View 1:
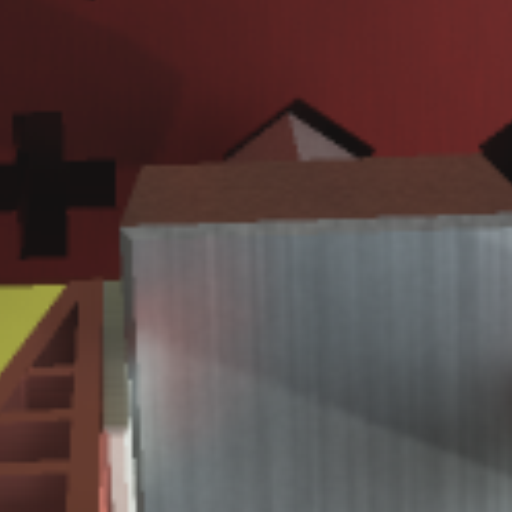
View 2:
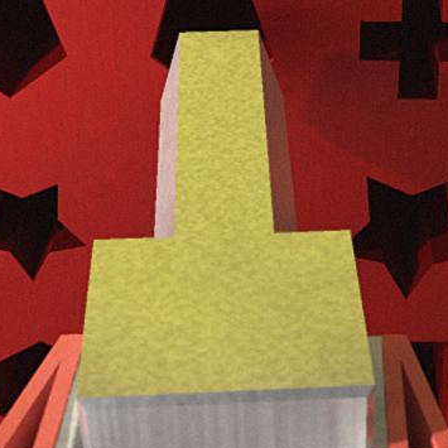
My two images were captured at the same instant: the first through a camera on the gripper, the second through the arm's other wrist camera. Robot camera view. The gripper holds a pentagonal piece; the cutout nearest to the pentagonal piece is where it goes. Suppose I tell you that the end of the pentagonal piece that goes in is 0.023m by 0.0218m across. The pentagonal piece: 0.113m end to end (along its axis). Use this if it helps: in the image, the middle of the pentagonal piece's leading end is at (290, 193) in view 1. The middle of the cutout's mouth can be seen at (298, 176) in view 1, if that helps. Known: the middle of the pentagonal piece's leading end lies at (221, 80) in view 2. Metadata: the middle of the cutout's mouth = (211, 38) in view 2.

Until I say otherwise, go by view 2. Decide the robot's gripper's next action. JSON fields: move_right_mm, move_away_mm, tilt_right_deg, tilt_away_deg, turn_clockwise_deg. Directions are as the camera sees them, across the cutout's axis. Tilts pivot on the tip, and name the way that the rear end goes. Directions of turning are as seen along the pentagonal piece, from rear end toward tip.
{"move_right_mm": -3.3, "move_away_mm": -1.0, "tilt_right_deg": -5, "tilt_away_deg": -3, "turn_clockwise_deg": 1}
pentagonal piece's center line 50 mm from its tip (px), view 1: (303, 263)
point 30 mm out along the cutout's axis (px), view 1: (321, 224)
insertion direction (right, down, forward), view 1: [0.00, -0.26, 0.97]
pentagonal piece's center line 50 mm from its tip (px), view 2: (225, 224)
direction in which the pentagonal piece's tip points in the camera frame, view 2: [-0.07, -0.62, 0.78]
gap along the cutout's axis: 17.2 mm
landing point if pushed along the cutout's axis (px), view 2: (227, 47)
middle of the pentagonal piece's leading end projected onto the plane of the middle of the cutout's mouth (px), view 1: (279, 167)
